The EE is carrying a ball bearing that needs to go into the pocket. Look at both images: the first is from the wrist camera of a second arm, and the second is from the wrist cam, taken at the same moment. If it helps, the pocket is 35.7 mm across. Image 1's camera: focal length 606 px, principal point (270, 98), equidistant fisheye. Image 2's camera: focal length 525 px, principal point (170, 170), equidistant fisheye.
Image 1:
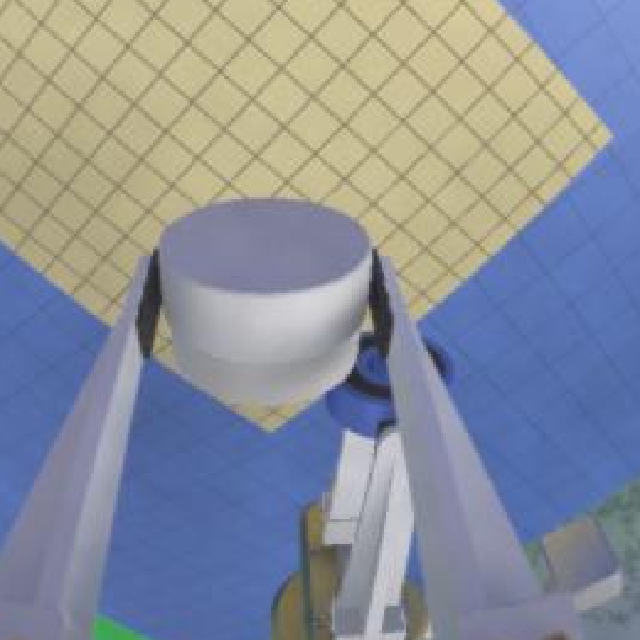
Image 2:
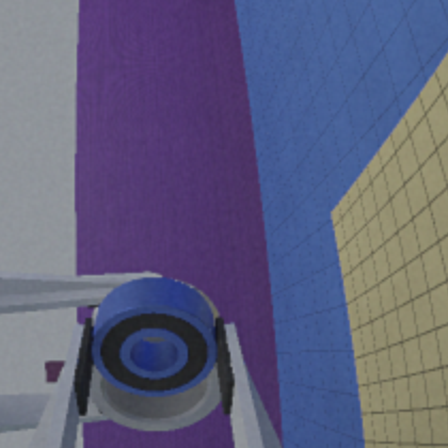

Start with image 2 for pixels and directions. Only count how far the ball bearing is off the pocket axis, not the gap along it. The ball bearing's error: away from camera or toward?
Toward the camera.
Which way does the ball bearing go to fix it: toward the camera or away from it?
Away from the camera, 34 mm.
